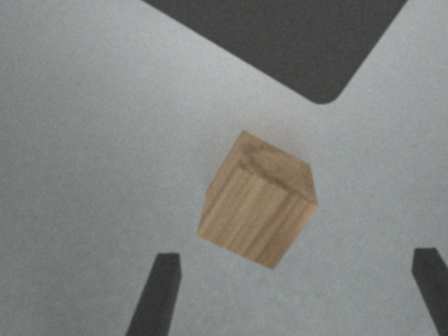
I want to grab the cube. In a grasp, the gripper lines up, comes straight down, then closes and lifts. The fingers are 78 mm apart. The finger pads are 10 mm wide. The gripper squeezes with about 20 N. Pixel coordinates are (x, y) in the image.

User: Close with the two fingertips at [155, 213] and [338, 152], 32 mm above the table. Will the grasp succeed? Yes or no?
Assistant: No
